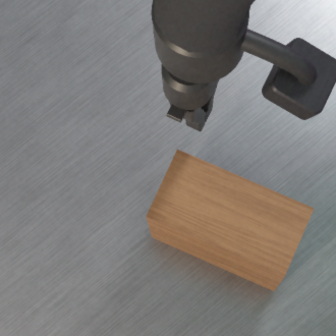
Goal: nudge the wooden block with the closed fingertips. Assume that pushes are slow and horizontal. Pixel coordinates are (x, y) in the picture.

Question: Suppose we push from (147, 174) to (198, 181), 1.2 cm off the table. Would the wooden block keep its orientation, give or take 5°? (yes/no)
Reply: no
